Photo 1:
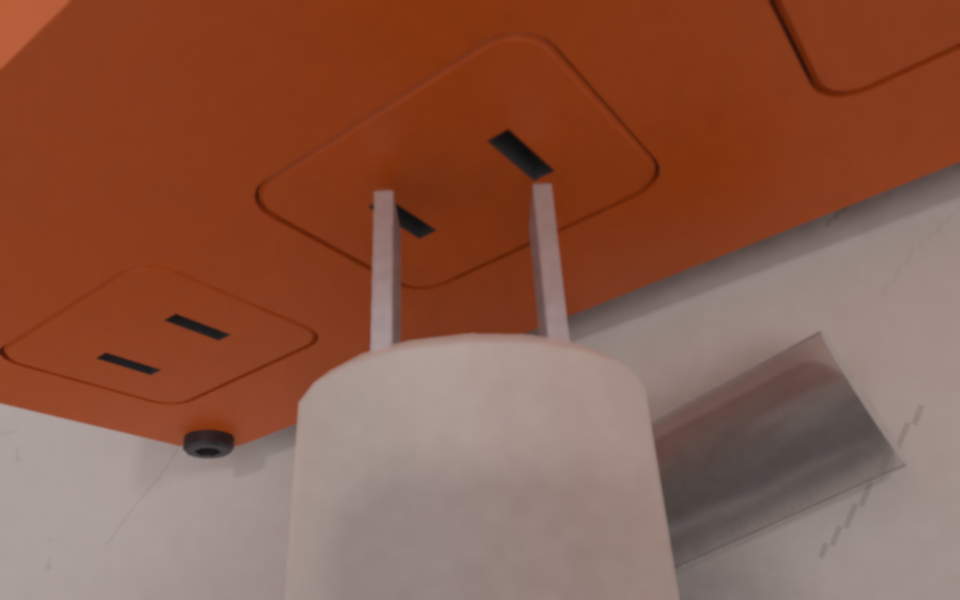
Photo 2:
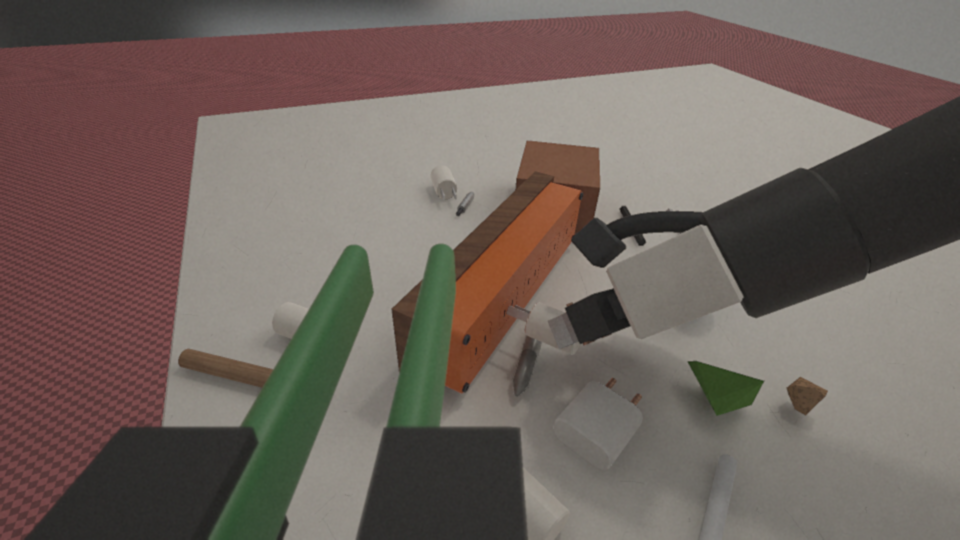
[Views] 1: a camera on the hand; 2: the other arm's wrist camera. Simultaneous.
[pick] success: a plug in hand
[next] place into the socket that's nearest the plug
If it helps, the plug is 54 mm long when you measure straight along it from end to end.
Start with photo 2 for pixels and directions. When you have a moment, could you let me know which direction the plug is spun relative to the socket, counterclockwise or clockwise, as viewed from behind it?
Clockwise
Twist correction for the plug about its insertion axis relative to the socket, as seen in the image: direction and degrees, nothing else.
counterclockwise 36°
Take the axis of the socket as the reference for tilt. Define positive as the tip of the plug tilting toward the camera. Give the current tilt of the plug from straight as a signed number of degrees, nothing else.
-2
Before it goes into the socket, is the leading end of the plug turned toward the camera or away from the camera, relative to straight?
away
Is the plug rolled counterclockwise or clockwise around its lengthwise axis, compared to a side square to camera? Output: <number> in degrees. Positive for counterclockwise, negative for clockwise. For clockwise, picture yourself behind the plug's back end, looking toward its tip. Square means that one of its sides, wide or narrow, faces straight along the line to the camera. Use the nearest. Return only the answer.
10
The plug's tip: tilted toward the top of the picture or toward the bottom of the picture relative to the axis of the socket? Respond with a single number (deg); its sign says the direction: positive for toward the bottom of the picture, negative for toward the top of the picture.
-1
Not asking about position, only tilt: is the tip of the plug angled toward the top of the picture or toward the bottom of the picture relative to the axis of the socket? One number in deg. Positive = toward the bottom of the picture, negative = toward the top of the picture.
-1
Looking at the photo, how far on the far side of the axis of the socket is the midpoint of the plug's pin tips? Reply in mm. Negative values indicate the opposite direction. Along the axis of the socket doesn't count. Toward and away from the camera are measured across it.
0.2
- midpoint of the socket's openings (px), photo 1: (459, 189)
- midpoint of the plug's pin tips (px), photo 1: (463, 206)
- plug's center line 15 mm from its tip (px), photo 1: (471, 372)
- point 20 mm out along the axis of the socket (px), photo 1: (479, 410)
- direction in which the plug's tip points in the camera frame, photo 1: [-0.05, -0.88, 0.48]
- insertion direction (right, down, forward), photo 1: [-0.09, -0.87, 0.49]
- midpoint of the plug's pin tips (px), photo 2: (510, 309)
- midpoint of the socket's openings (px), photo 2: (508, 308)
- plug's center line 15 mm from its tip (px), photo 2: (529, 316)
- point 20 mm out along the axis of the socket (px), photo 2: (533, 318)
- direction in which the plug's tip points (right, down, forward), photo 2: [-0.85, -0.34, 0.40]
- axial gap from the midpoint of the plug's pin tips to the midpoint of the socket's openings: 1.8 mm
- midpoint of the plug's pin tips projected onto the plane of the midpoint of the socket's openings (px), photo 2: (508, 308)
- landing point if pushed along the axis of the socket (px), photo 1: (462, 189)
